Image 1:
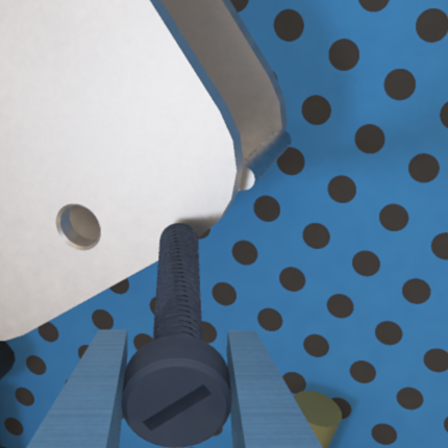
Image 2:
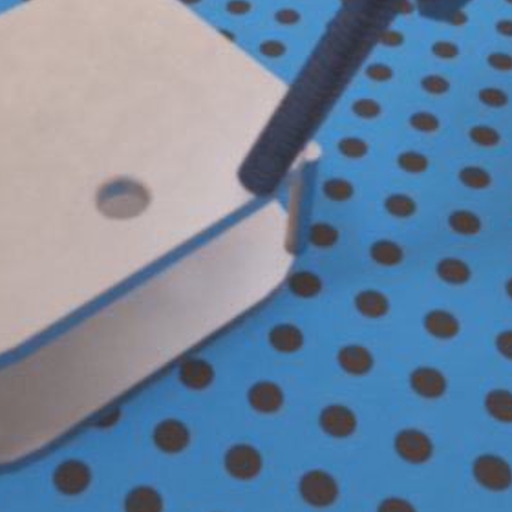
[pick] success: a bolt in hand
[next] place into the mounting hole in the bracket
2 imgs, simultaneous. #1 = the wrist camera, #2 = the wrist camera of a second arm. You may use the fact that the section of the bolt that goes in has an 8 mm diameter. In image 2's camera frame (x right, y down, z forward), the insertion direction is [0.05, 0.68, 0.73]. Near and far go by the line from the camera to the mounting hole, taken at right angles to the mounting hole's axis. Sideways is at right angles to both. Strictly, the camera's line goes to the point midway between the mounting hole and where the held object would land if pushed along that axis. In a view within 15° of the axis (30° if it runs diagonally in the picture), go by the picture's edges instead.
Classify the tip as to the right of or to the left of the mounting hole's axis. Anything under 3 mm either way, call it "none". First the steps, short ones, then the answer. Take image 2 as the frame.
Tip at (255, 180), mounting hole at (122, 196)
Gap along the axis ≈ 1.5 mm
Pushed straight in, it lands at (255, 185)
Its miss has a component of 133.0 px to the right
Scale that way ≈ 5.63 px/mm
Offset = 133.0 / 5.63 = 23.6 mm
=> Right
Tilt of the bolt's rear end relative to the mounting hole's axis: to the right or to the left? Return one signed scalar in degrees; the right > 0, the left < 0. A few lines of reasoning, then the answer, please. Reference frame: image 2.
Tip at (255, 180)
30 mm back along its center line: (335, 60)
If it were straight, that would be at (264, 50)
The difference has a component of 72.1 px to the right
At about 6.55 px/mm, that's 72.1 / 6.55 = 11.0 mm
Its rear end leans asin(11.0 / 30) = 22° that way, so its tip points to the left
=> 22
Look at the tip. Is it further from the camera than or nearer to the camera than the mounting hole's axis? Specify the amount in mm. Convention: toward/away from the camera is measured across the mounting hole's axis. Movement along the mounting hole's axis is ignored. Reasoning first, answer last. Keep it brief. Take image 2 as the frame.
Image 2: tip at (255, 180), mounting hole at (122, 196)
Image 1: tip at (179, 239), mounting hole at (78, 227)
Let g be the gap along the axis, d the offset away from image 2's camera, and s the offset to the right in image 2
s ≈ 23.6 mm
In image 2 it looks 0.8 mm out along the axis: 0.65 g + 0.75 d - 0.08 s = 0.8
In image 1 it looks -14.5 mm out along the axis: 0.6 g - 0.53 d - 0.6 s = -14.5
Solving: g = 1.5 mm, d = 2.3 mm
=> Further, 2.3 mm
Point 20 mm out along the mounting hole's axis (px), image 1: (26, 264)
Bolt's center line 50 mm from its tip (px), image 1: (177, 382)
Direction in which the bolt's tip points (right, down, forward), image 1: [-0.08, -0.44, 0.89]
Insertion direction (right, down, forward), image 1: [0.29, -0.40, 0.87]
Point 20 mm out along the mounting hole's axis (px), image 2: (115, 116)
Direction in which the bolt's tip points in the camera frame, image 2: [-0.32, 0.63, 0.71]
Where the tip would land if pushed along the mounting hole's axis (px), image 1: (181, 236)
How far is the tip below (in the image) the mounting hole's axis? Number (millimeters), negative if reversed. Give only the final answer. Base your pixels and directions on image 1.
15.3
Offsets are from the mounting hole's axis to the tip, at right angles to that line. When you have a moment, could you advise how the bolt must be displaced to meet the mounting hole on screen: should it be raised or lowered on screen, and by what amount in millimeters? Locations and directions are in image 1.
Raised, 15.3 mm
